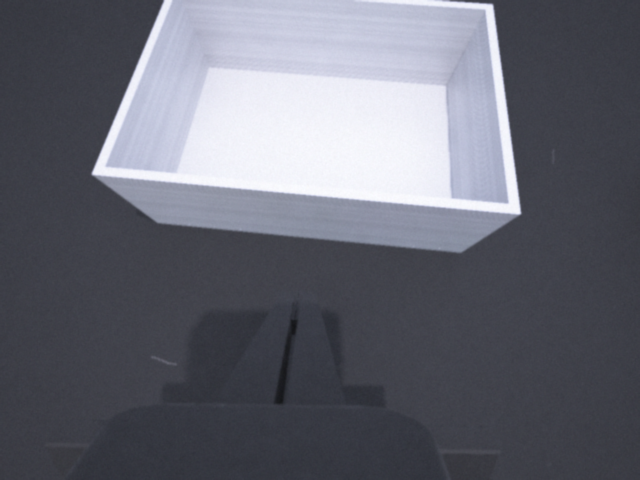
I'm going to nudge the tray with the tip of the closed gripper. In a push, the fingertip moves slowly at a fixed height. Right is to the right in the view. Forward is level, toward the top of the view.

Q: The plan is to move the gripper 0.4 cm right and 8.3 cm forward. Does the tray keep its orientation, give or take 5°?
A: Yes.

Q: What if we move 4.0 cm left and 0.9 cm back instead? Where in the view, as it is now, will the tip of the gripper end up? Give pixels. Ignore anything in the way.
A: [207, 317]

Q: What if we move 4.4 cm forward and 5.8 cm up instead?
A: [289, 131]
